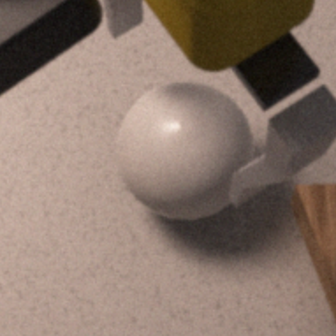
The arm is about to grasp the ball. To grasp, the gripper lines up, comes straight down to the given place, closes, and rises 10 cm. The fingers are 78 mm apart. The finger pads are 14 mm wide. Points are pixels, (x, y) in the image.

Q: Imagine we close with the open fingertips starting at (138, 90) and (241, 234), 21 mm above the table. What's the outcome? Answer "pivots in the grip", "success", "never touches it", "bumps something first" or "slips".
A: success
